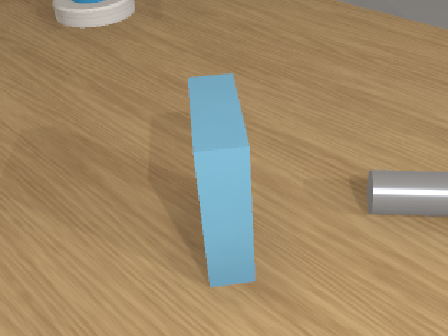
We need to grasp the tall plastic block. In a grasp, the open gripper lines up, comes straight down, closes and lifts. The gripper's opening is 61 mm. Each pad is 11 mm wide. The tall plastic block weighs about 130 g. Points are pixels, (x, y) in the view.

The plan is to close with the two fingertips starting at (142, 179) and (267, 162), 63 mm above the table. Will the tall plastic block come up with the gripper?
Yes
